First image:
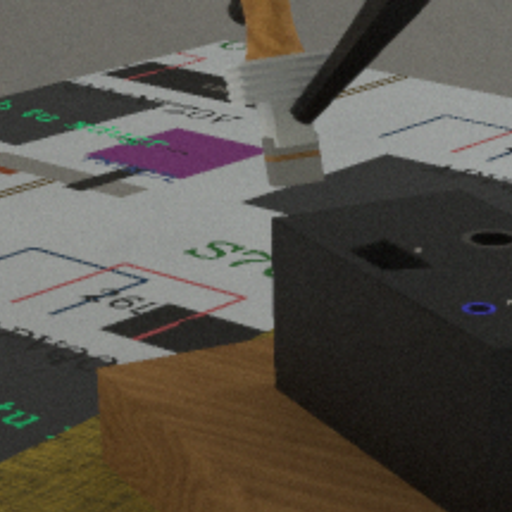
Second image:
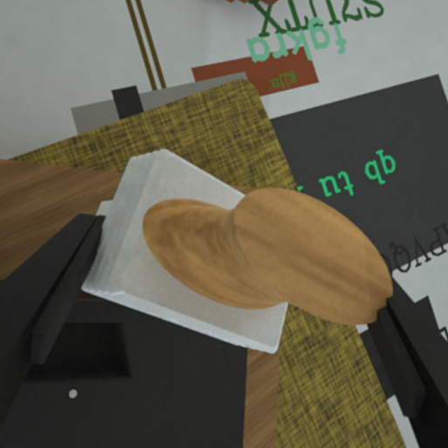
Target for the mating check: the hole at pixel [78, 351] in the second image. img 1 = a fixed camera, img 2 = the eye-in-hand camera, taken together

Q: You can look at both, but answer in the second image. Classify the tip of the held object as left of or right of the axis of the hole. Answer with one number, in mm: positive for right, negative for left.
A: +8

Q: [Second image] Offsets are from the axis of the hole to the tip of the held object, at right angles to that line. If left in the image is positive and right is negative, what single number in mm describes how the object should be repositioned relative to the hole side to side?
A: +8 mm

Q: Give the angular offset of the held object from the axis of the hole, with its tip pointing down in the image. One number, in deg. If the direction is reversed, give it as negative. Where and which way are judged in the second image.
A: +1

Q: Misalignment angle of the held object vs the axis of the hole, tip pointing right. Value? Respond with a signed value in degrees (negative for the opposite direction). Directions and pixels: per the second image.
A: -16

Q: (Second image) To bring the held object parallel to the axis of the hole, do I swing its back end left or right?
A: Left

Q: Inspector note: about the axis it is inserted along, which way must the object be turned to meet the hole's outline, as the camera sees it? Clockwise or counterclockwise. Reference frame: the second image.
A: counterclockwise

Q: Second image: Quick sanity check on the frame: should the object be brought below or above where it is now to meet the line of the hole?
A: Below

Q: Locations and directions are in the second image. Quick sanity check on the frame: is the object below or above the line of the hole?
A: Above

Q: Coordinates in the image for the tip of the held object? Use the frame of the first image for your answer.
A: (295, 183)

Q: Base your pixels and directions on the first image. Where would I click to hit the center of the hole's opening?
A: (387, 256)

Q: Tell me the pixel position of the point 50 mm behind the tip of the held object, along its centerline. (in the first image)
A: (267, 11)

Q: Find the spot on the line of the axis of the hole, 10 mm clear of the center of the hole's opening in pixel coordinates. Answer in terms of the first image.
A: (387, 224)

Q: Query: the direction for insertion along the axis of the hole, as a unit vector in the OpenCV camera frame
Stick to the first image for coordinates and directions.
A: [-0.02, 0.89, 0.46]

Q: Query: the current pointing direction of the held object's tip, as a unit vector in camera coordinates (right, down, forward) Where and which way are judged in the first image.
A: [0.15, 0.96, 0.25]

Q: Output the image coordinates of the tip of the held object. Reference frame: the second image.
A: (132, 252)

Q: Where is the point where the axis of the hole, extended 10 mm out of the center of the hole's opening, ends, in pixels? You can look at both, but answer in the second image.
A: (83, 359)

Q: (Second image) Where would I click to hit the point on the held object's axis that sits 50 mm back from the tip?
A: (273, 257)

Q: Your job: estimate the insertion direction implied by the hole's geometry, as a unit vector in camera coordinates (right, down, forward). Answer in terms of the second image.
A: [-0.42, 0.19, 0.89]

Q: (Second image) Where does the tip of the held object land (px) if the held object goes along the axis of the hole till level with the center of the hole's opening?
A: (114, 250)

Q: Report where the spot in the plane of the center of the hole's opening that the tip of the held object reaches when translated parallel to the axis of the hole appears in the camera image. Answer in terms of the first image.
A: (297, 263)
